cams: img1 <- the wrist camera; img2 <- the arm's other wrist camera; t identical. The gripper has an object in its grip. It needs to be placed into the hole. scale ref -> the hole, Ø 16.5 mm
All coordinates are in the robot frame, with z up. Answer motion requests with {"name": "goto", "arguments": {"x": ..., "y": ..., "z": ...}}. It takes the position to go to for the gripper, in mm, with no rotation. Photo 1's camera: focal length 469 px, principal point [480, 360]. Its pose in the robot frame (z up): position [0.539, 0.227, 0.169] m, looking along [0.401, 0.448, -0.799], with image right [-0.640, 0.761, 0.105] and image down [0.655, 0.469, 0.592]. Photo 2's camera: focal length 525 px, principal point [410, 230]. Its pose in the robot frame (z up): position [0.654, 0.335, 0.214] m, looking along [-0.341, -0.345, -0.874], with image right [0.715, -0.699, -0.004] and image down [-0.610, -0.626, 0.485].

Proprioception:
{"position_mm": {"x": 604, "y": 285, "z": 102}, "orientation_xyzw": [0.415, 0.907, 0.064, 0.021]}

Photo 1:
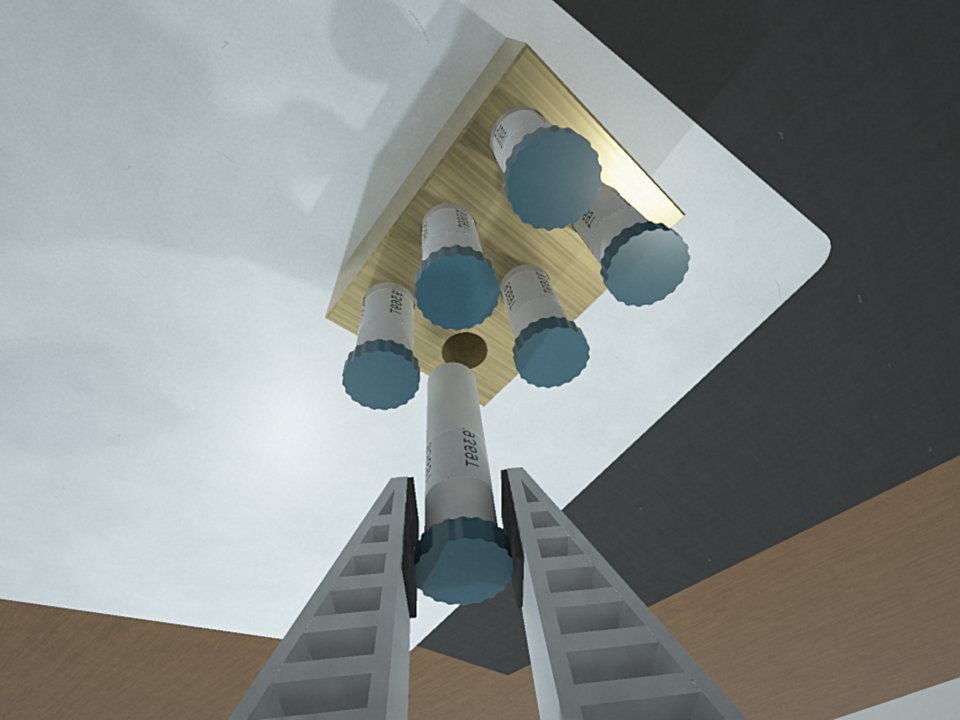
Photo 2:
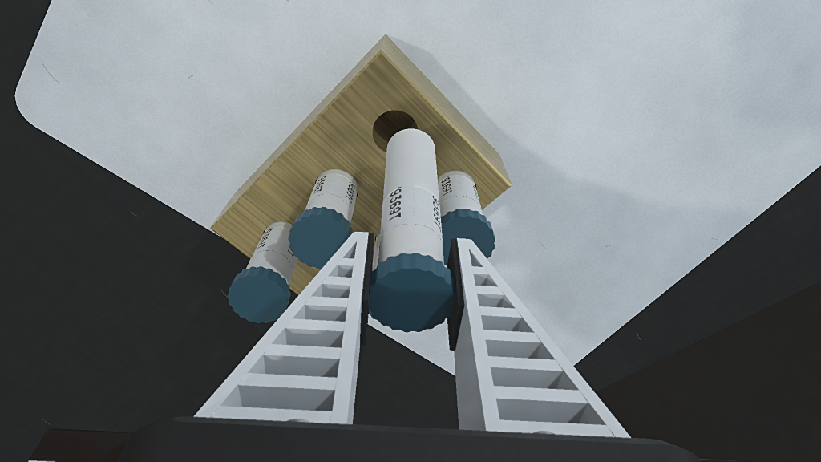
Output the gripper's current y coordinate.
285 mm

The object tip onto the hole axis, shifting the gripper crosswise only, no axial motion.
{"name": "goto", "arguments": {"x": 600, "y": 289, "z": 102}}
